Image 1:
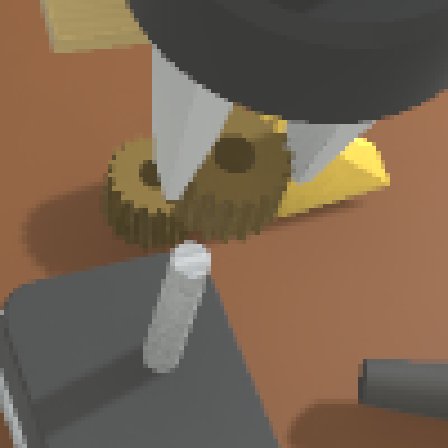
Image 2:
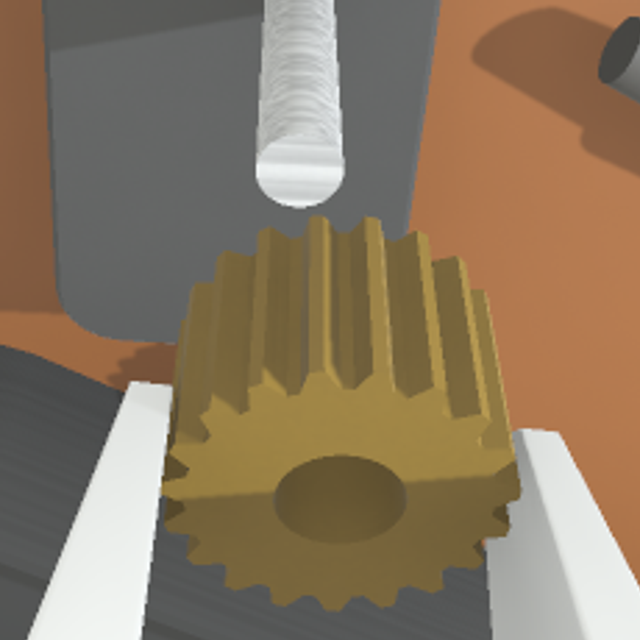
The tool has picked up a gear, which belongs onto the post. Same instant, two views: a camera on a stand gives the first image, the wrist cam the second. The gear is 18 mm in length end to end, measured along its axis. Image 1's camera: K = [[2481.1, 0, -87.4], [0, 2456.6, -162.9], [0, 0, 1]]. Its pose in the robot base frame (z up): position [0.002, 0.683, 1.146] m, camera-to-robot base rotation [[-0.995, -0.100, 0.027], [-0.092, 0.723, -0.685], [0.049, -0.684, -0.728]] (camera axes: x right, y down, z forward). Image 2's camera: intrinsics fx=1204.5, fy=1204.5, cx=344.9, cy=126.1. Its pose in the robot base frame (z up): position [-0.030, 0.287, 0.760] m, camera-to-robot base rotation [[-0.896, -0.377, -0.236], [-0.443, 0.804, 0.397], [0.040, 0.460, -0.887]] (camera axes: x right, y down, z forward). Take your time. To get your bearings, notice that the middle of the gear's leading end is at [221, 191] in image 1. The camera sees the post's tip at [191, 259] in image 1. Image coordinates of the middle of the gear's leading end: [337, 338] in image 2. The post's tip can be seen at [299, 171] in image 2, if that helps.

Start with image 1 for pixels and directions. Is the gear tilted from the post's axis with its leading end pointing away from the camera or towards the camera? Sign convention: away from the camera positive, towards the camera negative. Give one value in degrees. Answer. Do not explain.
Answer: 2
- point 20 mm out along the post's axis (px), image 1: [205, 217]
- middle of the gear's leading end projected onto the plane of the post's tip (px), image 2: [329, 161]
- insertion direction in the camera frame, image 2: [-0.03, -0.52, 0.85]
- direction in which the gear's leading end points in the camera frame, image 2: [-0.02, -0.55, 0.83]
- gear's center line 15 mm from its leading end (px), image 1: [232, 159]

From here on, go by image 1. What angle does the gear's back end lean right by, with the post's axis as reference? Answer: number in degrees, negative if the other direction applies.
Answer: 1
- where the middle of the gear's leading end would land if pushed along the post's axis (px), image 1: [201, 251]

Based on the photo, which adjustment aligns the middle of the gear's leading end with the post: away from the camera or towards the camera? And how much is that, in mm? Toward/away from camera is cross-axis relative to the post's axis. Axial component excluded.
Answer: towards, 3.0 mm

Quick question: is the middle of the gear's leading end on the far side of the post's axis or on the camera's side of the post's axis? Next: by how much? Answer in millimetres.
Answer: far side, 3.0 mm
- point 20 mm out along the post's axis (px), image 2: [300, 289]
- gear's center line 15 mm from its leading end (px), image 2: [339, 473]
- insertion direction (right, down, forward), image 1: [-0.07, 0.63, 0.77]
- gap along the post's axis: 28.1 mm

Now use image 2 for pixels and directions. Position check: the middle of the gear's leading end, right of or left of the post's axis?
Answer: right
